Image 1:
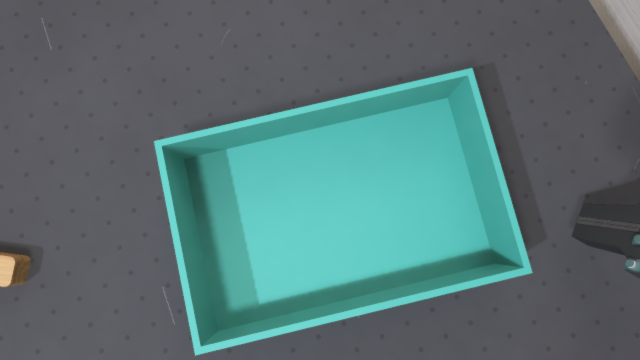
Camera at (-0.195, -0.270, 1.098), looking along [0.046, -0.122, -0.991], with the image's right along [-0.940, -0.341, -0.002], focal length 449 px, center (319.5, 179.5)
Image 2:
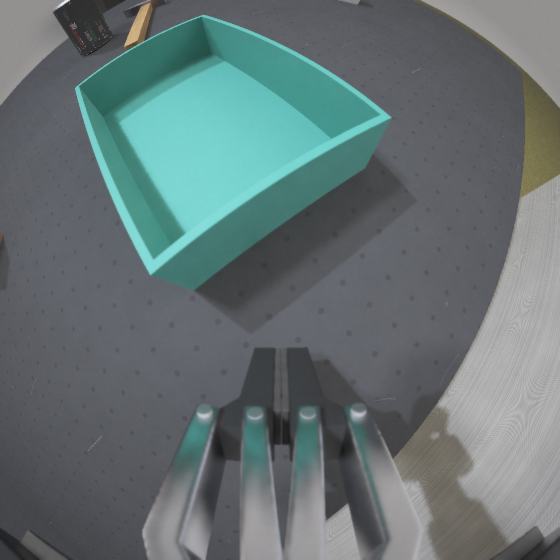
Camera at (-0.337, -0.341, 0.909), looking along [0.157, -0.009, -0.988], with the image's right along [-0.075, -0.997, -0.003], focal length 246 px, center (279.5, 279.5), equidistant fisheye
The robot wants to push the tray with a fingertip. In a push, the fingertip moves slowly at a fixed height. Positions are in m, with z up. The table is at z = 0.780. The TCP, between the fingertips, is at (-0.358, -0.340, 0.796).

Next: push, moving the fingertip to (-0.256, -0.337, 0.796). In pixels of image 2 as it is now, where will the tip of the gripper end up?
(261, 166)

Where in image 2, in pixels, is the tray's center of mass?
(194, 110)

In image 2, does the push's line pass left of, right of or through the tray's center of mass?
Right of it

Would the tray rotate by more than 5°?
Yes

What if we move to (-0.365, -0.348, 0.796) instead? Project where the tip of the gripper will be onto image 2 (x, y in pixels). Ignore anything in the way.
(300, 376)

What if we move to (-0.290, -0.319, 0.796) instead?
(229, 226)

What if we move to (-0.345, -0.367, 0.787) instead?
(334, 329)

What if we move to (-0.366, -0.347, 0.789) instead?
(297, 375)
